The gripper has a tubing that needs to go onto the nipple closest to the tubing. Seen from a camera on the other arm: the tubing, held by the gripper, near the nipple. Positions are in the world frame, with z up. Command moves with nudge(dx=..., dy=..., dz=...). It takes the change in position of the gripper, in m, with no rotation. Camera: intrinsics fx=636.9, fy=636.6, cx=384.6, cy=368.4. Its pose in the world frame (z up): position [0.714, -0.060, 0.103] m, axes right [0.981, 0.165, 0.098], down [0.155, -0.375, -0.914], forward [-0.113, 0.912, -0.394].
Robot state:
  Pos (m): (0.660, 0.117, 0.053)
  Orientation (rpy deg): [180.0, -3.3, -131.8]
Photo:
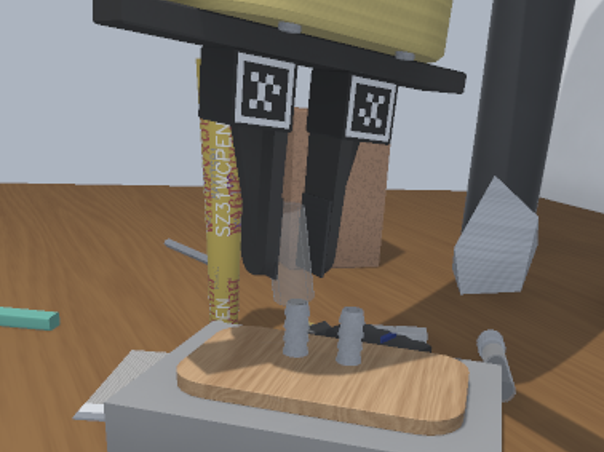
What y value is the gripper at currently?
0.117 m

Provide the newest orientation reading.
[180.0, -3.3, -131.8]
